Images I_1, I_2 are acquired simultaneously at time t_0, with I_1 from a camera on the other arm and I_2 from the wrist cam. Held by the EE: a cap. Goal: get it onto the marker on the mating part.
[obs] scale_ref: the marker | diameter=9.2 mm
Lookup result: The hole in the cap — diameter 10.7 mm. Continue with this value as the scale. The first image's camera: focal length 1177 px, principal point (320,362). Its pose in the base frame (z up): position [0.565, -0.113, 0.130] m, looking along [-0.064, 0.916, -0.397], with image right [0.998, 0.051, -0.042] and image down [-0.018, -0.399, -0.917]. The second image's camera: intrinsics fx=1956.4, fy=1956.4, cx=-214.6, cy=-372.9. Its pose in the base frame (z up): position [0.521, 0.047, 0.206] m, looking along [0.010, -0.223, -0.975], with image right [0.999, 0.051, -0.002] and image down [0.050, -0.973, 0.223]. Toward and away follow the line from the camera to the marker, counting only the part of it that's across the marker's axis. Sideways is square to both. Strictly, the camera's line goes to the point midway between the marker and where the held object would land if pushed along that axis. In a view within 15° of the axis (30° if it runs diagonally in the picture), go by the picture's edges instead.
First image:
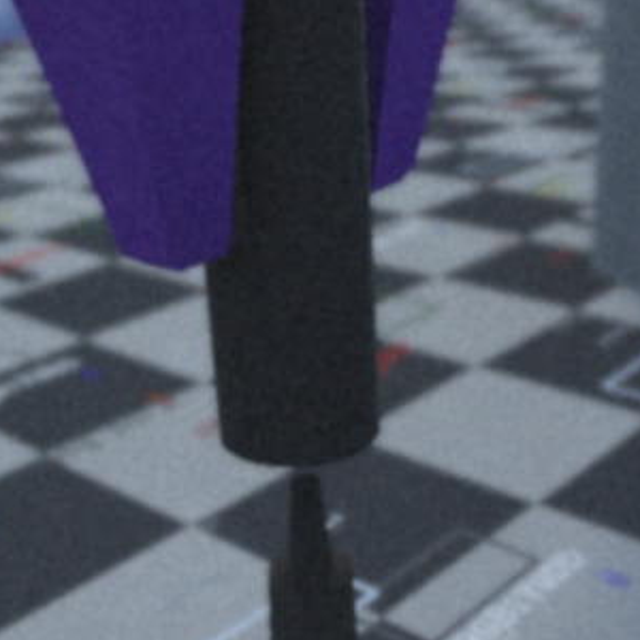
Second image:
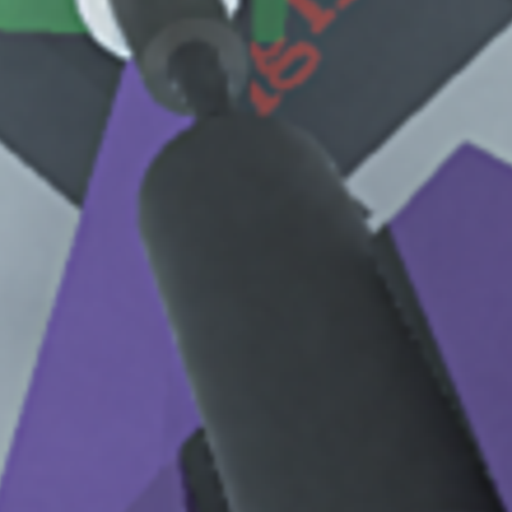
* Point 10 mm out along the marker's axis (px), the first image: (300,382)
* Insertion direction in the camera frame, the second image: [0.00, -0.22, 0.97]
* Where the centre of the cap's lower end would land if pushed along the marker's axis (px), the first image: (303,495)
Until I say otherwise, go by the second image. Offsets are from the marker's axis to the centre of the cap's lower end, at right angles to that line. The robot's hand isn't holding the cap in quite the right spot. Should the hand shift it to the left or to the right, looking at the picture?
It should shift it to the right.
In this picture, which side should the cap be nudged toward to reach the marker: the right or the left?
It should be nudged toward the right.
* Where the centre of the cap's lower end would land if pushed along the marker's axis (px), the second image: (219,163)
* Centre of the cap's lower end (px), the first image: (300,433)
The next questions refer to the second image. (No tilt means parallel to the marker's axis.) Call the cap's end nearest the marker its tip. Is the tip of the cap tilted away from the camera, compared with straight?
Yes
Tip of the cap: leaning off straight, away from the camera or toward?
Away
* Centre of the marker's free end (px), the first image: (305,480)
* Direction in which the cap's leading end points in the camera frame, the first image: [0.06, 0.93, 0.35]
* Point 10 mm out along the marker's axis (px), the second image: (255,199)
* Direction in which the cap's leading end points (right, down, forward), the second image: [0.02, -0.18, 0.98]
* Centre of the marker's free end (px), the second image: (223,128)
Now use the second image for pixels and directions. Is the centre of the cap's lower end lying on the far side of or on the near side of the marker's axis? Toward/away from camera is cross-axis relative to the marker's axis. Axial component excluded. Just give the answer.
Far side
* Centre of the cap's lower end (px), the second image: (239,207)
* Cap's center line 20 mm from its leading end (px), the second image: (310,365)
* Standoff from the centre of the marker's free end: 6.2 mm
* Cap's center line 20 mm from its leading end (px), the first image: (285,213)
